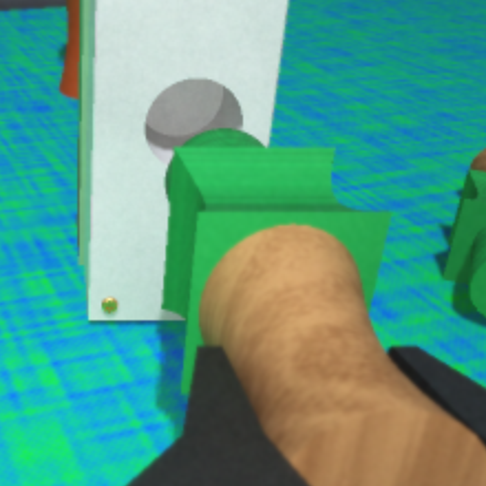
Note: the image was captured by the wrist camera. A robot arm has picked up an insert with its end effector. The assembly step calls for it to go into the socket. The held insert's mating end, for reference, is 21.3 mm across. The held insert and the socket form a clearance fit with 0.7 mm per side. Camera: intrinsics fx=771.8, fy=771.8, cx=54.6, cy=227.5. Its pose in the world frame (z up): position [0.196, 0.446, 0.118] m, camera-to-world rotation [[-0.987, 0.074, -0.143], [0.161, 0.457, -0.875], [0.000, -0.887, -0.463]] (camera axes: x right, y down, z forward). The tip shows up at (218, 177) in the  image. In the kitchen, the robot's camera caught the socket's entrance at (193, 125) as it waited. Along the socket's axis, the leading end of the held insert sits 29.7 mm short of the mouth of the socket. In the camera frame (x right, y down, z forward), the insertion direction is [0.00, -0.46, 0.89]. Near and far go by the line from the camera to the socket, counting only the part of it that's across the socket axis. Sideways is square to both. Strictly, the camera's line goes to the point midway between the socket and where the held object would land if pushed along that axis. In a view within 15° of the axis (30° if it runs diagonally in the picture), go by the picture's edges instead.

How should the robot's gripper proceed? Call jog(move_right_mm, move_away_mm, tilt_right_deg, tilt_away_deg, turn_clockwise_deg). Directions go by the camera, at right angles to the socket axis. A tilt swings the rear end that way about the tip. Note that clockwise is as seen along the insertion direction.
jog(-0.1, 0.0, 0, 0, 0)
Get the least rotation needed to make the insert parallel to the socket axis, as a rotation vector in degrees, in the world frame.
[0, 0, 0]
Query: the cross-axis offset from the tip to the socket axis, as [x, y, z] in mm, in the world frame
[0.1, 0.0, -0.1]
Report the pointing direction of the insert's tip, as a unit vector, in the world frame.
[-0.16, -0.99, 0.00]
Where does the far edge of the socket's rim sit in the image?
(212, 165)
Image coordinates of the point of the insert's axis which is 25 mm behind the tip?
(246, 237)
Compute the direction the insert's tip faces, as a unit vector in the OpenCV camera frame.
[0.00, -0.46, 0.89]
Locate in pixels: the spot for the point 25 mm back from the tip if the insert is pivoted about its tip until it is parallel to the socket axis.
(245, 237)
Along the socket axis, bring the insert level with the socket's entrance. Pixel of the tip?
(194, 125)
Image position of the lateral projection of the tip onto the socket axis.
(217, 177)
